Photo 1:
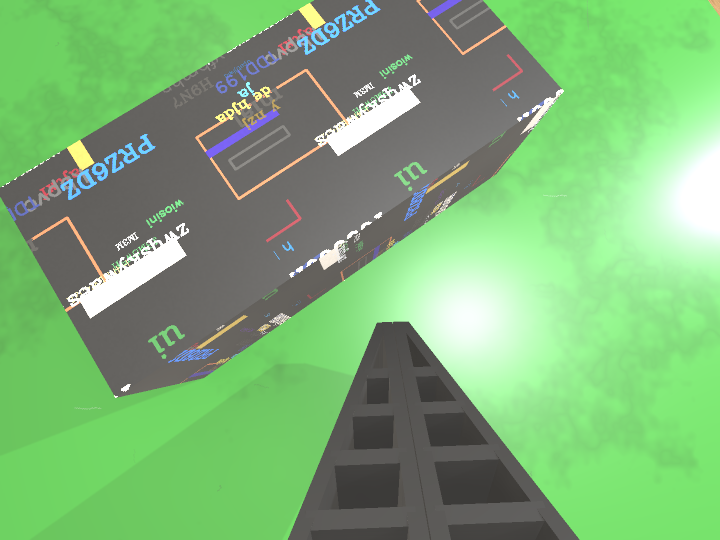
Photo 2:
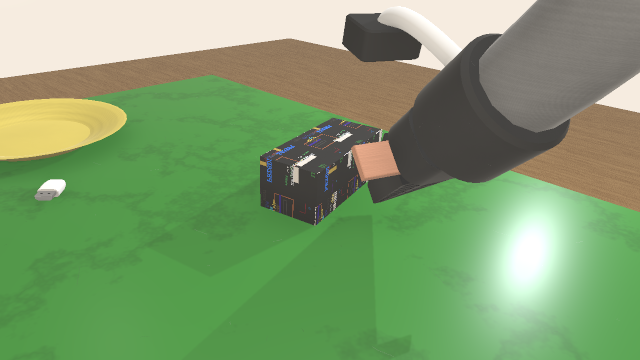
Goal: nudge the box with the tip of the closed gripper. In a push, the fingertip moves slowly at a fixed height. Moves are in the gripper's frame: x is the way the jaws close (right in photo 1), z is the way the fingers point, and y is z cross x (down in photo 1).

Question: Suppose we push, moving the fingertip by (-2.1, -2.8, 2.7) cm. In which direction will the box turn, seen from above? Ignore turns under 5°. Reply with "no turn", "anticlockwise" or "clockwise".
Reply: no turn

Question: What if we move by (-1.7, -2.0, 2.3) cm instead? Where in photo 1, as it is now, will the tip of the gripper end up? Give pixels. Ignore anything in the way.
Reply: (334, 249)

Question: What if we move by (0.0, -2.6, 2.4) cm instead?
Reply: (386, 229)
